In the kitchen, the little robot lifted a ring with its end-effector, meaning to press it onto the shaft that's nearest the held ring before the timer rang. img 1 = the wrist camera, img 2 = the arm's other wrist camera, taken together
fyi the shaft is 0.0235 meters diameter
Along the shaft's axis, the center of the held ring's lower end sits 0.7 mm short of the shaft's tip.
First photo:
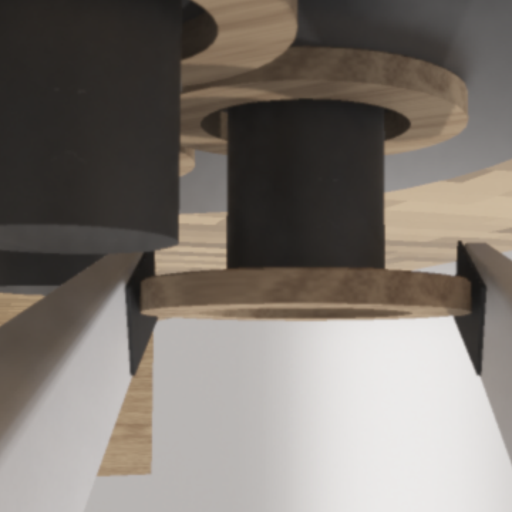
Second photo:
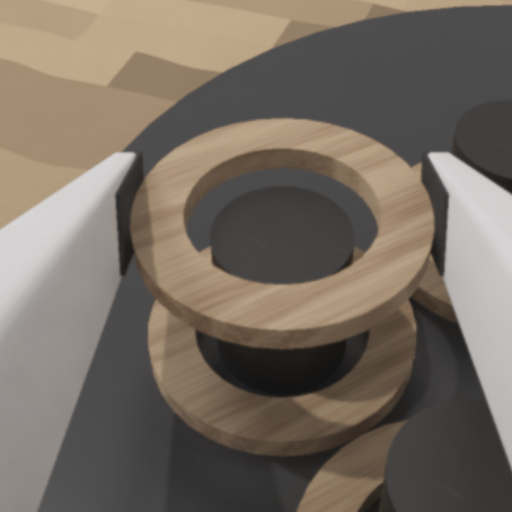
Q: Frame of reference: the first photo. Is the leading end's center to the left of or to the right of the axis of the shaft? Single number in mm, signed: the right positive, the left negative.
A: 0.0
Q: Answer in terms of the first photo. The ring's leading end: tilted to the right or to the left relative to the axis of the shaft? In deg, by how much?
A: 0.0 deg
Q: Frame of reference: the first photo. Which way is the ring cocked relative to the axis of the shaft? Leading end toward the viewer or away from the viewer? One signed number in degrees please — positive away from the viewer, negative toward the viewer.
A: 0.0
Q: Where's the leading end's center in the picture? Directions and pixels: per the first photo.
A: (305, 283)
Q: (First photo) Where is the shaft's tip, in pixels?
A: (305, 278)
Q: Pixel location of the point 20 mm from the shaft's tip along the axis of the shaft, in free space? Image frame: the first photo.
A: (305, 415)
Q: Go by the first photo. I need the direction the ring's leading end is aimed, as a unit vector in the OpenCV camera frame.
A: [0.00, -1.00, 0.09]
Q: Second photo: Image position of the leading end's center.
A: (282, 231)
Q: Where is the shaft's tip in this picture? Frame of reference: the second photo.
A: (282, 234)
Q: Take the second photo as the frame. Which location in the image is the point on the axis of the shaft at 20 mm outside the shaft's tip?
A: (282, 138)
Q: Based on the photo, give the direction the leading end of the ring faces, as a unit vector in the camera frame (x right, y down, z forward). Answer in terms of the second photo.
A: [0.00, 0.75, 0.67]
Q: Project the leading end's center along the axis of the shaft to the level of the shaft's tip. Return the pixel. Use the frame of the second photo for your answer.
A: (282, 234)
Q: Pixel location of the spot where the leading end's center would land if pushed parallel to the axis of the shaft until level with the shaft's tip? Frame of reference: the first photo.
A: (305, 278)
